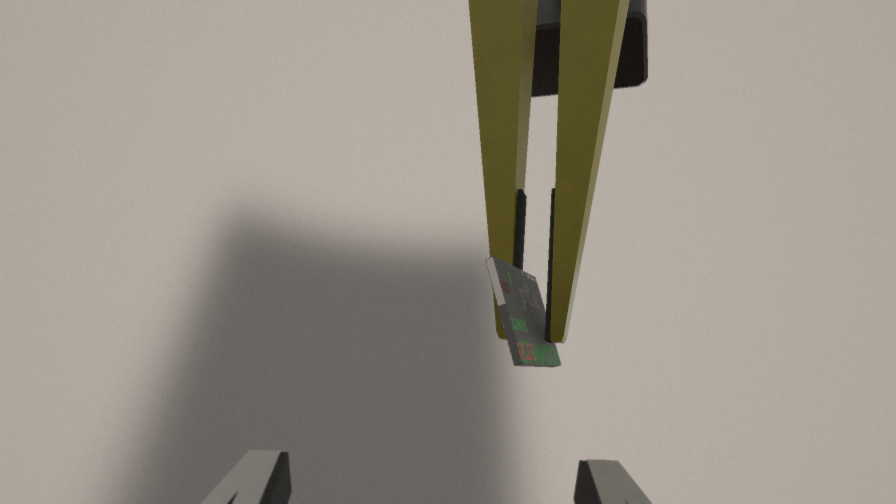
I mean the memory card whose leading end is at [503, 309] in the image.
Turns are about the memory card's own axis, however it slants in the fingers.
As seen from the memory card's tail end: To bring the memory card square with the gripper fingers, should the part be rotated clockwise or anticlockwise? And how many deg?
19° anticlockwise
